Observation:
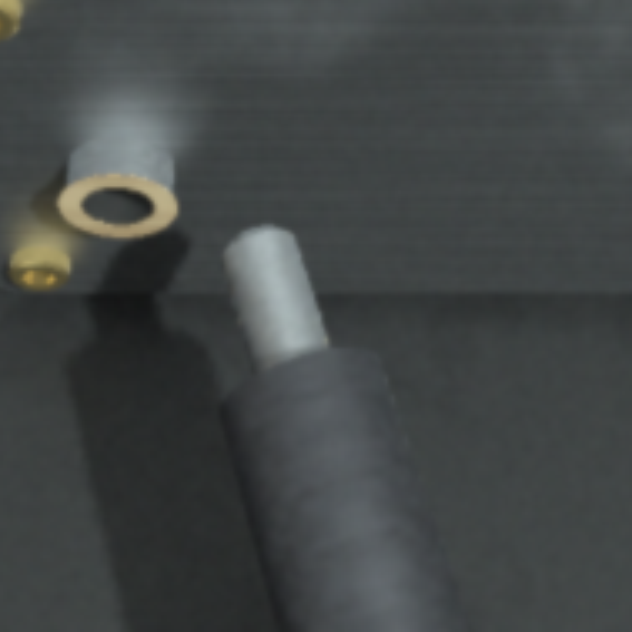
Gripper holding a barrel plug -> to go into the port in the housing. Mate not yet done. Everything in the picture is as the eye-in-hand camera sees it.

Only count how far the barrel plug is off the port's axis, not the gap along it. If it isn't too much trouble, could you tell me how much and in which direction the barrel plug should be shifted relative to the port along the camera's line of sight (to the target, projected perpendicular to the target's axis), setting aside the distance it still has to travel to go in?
6.4 mm away from the camera

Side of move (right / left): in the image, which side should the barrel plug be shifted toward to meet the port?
Left

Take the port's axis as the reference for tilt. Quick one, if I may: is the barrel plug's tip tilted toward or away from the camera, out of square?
Toward

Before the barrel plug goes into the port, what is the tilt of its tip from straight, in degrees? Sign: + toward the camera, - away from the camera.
+2°

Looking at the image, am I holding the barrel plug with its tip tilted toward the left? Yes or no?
Yes
